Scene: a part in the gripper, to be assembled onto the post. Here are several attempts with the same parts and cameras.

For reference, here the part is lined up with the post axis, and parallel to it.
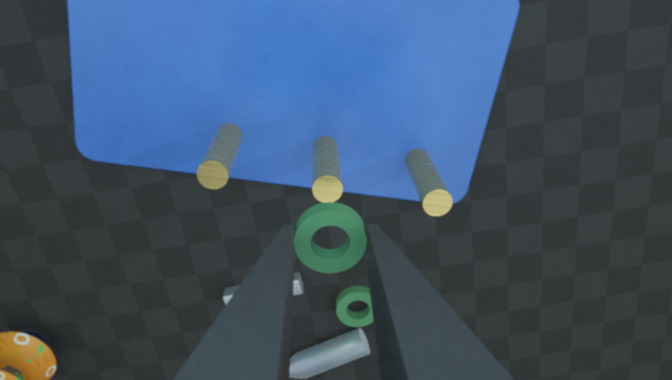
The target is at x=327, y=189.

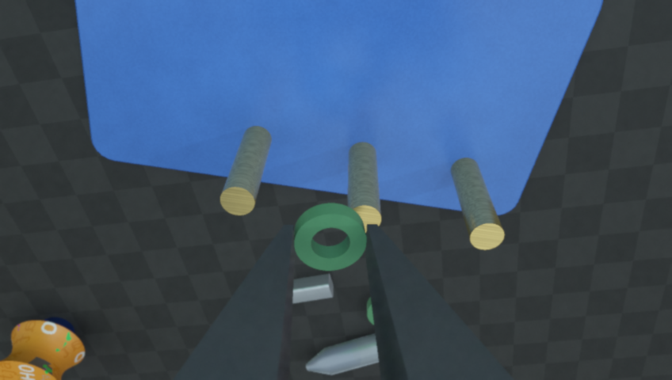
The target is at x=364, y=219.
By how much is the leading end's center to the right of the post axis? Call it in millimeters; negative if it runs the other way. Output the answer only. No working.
-9.4

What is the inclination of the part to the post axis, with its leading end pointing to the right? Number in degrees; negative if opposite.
-6

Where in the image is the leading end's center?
x=329, y=231

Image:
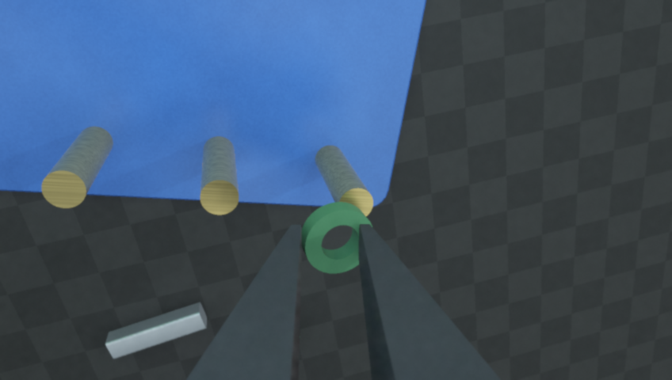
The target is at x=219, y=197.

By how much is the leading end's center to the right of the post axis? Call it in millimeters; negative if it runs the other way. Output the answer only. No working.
26.1

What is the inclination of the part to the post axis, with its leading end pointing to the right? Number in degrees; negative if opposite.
-6

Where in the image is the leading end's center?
x=334, y=233

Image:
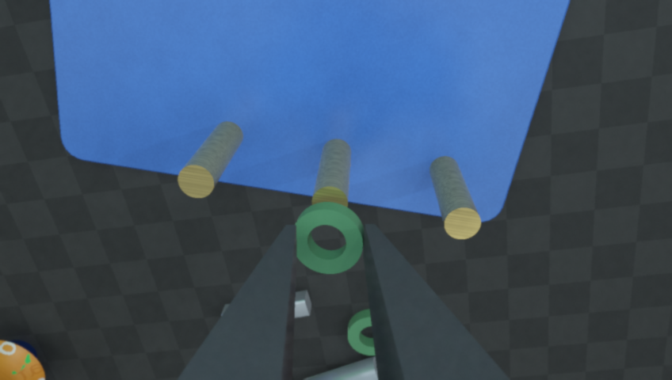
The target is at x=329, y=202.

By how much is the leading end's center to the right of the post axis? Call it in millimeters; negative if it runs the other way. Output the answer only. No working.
1.0

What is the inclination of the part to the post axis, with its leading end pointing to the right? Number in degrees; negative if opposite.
6

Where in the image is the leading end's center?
x=329, y=233

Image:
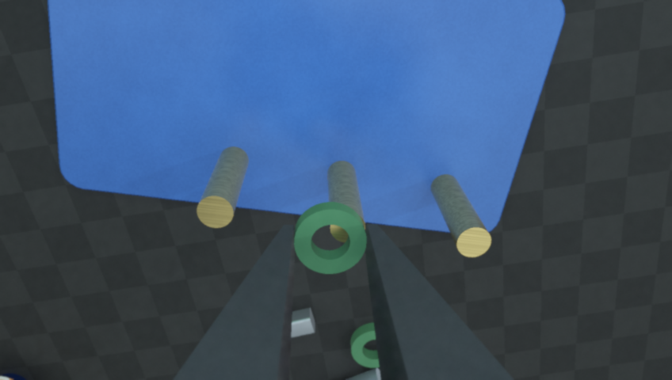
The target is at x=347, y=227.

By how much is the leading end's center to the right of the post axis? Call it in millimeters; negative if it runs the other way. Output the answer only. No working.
-5.0

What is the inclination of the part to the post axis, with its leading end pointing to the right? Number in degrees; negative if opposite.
-2

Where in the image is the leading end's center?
x=329, y=233

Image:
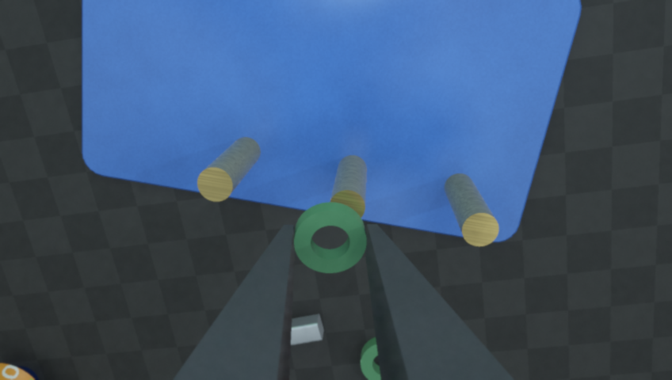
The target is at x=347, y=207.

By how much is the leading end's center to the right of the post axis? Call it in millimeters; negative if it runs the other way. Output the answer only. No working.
-3.4

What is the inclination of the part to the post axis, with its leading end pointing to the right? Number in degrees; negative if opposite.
-7

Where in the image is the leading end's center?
x=329, y=232

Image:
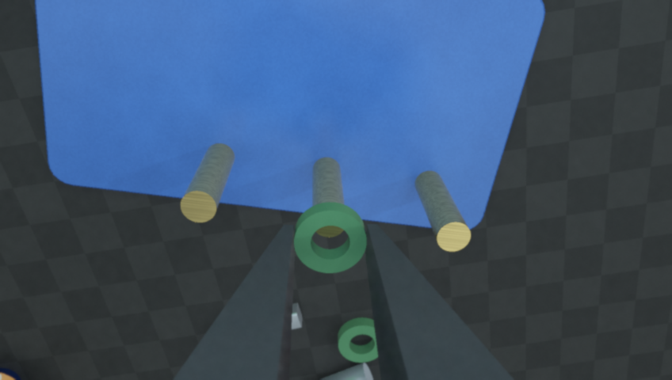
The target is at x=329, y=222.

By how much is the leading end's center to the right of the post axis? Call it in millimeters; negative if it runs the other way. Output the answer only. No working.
0.0

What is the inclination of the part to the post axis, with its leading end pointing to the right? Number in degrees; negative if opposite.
0

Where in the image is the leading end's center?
x=329, y=232
